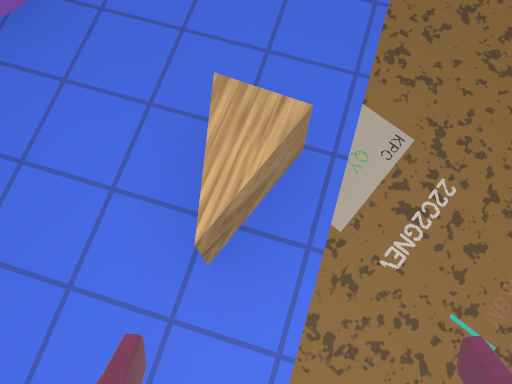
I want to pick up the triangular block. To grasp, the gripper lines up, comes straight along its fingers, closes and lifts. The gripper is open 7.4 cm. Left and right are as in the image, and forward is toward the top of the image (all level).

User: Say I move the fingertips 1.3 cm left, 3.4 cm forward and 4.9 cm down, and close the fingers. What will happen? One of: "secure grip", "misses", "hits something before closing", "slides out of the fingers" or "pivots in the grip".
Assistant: secure grip
